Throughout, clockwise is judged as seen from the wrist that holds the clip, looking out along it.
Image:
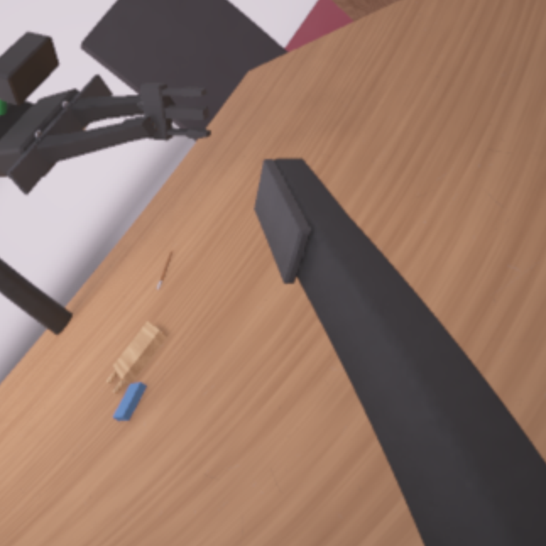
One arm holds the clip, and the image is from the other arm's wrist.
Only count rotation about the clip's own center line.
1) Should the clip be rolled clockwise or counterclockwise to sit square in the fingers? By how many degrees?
23° clockwise
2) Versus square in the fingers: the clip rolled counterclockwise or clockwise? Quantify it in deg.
23° counterclockwise
